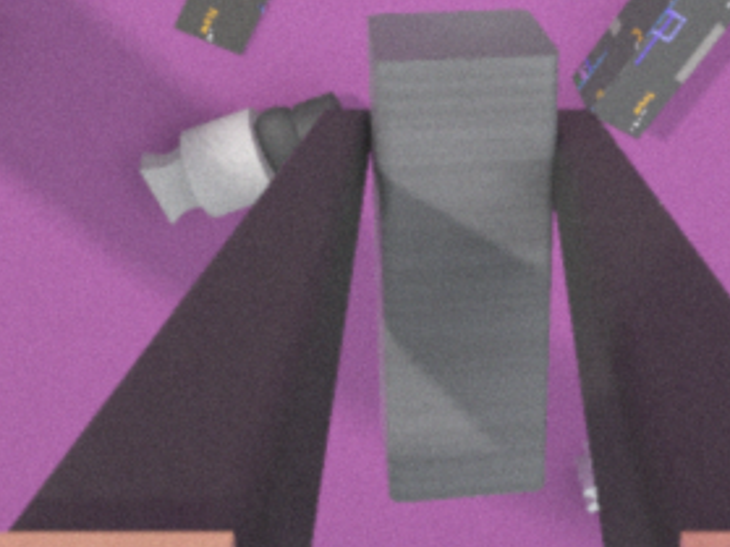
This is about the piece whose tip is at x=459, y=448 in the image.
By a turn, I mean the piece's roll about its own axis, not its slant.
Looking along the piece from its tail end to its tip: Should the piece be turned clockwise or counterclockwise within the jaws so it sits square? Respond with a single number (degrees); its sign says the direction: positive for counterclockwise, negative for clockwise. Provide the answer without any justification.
-7
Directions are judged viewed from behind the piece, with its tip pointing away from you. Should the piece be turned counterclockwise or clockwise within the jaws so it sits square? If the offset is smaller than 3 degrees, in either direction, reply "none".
clockwise
